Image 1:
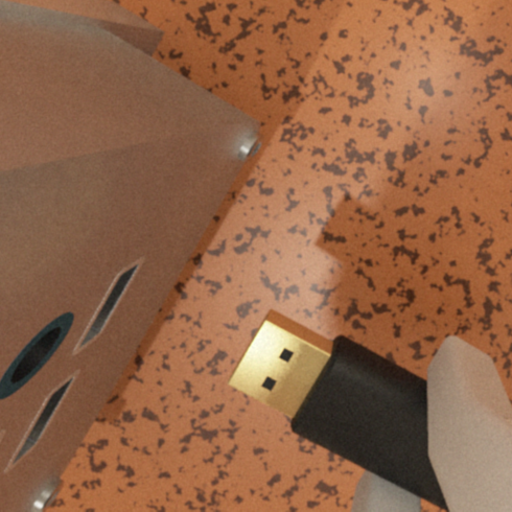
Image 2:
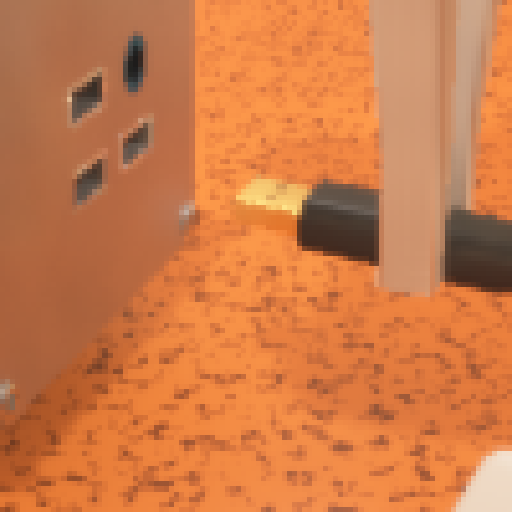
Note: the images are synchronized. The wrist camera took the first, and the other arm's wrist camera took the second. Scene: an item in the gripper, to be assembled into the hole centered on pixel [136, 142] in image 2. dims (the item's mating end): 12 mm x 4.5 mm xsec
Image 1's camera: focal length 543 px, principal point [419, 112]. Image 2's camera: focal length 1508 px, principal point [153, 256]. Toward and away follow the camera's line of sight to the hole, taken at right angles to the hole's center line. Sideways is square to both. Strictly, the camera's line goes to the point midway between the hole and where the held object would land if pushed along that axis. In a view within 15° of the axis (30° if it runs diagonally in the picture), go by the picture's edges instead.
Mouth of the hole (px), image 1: [109, 304]
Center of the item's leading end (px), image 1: [248, 345]
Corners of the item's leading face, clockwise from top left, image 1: [270, 307], [264, 319], [225, 384], [233, 369]
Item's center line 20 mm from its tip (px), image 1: [357, 402]
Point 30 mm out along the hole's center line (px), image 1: [288, 410]
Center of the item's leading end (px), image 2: [243, 198]
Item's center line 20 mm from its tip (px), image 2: [353, 223]
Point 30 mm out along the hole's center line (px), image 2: [299, 162]
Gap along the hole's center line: 20 mm
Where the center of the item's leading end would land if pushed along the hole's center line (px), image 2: [138, 184]
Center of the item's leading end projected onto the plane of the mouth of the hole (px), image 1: [141, 281]
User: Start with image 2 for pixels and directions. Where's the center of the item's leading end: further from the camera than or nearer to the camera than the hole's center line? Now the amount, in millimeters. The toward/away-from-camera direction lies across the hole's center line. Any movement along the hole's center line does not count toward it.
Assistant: 3 mm further
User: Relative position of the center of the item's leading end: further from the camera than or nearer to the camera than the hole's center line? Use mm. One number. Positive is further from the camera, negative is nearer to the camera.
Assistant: 3
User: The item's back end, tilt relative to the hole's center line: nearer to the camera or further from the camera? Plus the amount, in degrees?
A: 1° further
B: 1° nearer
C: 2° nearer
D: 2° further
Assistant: D
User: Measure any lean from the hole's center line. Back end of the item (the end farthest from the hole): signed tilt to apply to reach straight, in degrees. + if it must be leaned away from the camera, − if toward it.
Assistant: -2°
